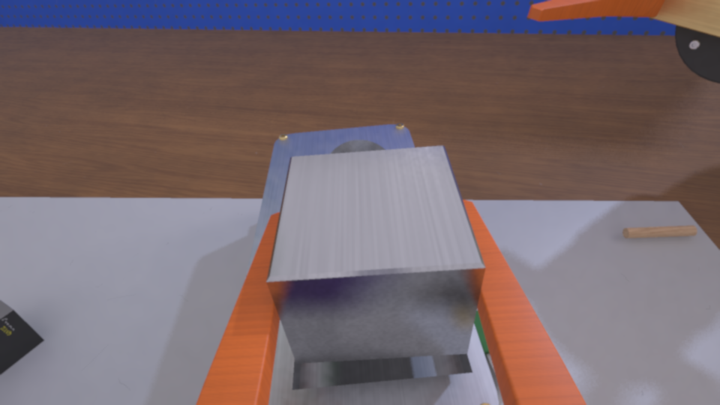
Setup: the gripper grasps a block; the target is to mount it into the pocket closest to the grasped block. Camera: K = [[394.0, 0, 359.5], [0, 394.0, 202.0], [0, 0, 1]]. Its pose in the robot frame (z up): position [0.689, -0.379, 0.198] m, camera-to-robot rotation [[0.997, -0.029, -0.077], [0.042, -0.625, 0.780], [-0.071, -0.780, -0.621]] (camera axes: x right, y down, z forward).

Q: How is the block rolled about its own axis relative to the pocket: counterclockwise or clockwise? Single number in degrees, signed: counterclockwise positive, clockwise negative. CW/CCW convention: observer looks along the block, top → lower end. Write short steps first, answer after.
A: Across its lower end, its midline runs from (306, 294) to (447, 285)
Matched to the pocket, that would run from (306, 296) to (447, 283)
So it's rolled about 2° clockwise
So: -2

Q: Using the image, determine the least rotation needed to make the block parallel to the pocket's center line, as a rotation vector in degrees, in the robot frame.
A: [-3, 0, 0]

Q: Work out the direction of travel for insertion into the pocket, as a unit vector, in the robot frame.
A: [0.00, 0.00, -1.00]

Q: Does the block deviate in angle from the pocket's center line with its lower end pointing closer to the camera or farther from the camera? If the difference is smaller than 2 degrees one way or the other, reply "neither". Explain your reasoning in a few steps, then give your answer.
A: If it were straight, the block would be seen about 39° from end-on
It's seen about 36° from end-on
Its top leans 39 - 36 = 3° closer to the camera, so its lower end points farther from the camera
So: farther

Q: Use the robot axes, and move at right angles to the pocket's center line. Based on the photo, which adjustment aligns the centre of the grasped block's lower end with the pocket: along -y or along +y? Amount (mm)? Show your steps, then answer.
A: Move right ≈ -1.4 mm, along [1.00, 0.07, 0.00]
Move farther from the camera ≈ -2.1 mm, along [-0.07, 1.00, 0.00]
y: -1.4 × 0.07 + -2.1 × 1.0 = -2.2 mm
So: 2.2 mm -y

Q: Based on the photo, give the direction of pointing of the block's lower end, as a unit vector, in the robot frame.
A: [0.00, 0.04, -1.00]

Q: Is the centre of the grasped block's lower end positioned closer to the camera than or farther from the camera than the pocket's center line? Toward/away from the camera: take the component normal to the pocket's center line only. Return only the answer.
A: farther

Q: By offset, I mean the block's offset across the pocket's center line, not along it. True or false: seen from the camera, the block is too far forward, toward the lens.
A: False

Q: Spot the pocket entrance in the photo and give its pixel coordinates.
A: (374, 306)

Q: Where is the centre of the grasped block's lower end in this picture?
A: (376, 290)

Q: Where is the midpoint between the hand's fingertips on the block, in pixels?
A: (371, 210)

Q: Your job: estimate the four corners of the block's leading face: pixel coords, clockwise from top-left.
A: (311, 242), (435, 234), (463, 352), (300, 362)

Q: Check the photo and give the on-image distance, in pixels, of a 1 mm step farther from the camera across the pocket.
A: 2.1

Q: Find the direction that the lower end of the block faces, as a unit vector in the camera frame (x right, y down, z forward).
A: [0.07, 0.75, 0.66]

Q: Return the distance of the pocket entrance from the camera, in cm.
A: 16.2 cm

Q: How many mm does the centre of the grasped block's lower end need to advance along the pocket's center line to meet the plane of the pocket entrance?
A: 7.4 mm

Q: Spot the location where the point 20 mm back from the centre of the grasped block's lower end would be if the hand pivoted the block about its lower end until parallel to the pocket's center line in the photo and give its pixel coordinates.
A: (374, 254)

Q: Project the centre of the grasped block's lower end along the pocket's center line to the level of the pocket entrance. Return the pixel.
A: (377, 301)

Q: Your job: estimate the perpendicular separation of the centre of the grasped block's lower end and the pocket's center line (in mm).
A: 2.5
